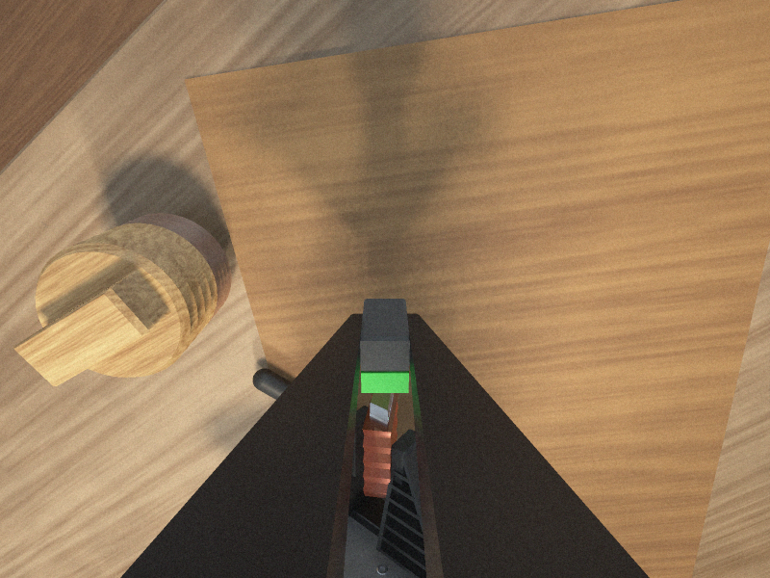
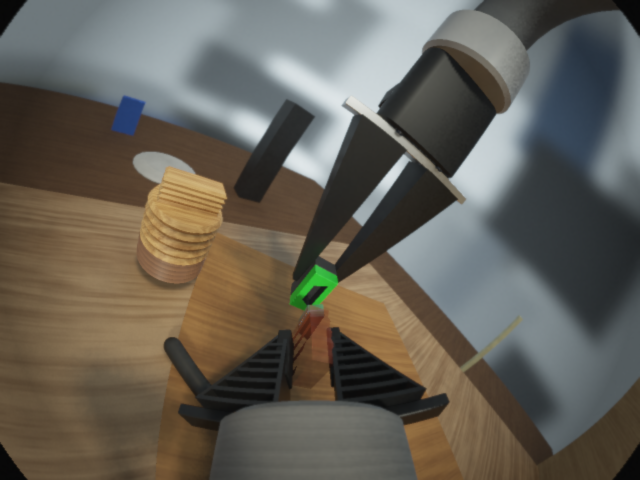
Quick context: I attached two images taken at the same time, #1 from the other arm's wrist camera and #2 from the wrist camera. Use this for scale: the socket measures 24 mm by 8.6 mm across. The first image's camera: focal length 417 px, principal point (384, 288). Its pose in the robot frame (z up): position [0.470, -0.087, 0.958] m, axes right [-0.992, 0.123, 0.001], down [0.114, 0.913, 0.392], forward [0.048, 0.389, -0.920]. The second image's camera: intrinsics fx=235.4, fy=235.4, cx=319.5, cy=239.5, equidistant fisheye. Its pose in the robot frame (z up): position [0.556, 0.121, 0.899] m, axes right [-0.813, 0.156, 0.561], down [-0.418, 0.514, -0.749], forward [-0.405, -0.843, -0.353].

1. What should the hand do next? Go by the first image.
Tilt the grasped piece's rear end 4 degrees away from the camera, pivoting on its tip. Roll it 8 degrees clockwise, as seen from its rear end. Move the grasped piece 1 mm right and 3 mm towards the camera. Then slide it straight in.
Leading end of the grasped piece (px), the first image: (381, 393)
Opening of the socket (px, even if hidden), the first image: (385, 367)
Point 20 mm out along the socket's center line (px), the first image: (385, 406)
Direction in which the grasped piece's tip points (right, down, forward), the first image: [0.01, -0.93, -0.36]
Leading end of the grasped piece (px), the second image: (308, 314)
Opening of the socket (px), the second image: (313, 295)
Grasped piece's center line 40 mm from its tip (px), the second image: (311, 367)
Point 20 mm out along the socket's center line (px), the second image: (313, 317)
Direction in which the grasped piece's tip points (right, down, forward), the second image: [-0.07, -0.43, 0.90]
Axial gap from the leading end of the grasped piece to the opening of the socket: 16 mm
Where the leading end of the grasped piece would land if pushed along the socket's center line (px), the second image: (308, 297)
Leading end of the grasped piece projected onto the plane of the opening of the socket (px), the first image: (381, 363)
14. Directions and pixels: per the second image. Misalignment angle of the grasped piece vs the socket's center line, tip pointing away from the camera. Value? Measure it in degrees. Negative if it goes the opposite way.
3
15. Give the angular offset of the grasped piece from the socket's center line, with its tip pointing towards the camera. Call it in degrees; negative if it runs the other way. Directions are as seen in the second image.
-3
